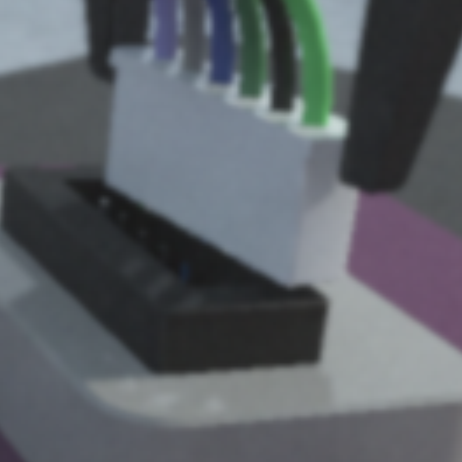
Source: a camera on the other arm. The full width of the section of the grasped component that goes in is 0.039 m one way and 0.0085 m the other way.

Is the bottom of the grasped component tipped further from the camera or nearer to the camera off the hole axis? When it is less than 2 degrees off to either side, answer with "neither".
neither

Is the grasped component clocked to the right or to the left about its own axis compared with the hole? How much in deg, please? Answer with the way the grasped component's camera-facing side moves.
8 degrees right

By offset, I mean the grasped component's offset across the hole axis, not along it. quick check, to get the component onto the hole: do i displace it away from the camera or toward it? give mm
away from the camera, 2.4 mm

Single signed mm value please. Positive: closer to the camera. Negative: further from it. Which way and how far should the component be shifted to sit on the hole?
-2.4

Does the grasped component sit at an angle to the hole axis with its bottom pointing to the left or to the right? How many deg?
0 degrees

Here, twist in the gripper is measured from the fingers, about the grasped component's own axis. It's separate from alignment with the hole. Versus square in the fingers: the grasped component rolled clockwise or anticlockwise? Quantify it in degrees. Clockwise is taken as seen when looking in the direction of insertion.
4 degrees clockwise
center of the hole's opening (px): [153, 227]
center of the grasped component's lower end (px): [217, 228]
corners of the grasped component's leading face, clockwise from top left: [103, 182], [158, 178], [345, 280], [286, 288]
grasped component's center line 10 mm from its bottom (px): [227, 148]
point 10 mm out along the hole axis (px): [163, 148]
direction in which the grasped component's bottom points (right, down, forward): [-0.10, 0.91, 0.41]
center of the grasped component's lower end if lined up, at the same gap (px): [155, 215]
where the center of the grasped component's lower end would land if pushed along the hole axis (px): [215, 241]
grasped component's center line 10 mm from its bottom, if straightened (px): [227, 148]
